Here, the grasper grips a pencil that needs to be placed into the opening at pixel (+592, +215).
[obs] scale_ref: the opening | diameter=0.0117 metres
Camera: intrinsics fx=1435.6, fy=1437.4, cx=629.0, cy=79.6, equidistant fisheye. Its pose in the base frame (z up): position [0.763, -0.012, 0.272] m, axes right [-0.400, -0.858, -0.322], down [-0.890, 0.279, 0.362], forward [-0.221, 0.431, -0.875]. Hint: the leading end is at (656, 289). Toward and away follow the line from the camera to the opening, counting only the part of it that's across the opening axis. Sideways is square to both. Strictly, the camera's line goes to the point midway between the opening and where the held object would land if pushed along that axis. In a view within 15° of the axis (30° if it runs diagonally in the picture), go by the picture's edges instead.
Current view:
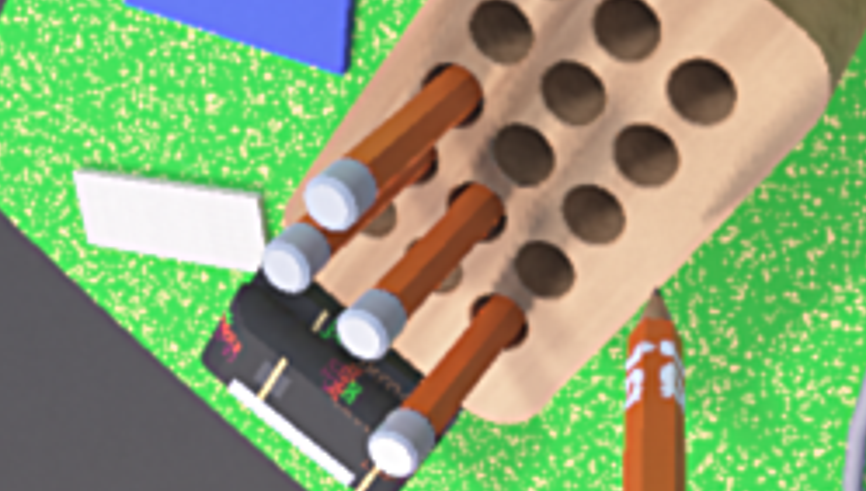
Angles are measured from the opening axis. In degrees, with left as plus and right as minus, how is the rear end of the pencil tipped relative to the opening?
-15°
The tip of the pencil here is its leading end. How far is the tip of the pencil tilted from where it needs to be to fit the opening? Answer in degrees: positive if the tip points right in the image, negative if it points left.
-15°
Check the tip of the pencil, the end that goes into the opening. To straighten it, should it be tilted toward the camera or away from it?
Toward the camera
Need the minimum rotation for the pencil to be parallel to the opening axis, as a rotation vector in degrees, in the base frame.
[-16, 7, 0]
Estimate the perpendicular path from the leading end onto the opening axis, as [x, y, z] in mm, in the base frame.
[12.4, 10.2, 0.0]
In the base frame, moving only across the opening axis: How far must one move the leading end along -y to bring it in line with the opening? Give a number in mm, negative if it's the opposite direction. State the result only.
-10.2
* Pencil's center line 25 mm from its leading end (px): (655, 372)
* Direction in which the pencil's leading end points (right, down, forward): [0.02, -0.38, 0.93]
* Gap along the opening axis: 9.1 mm
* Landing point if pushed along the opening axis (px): (672, 263)
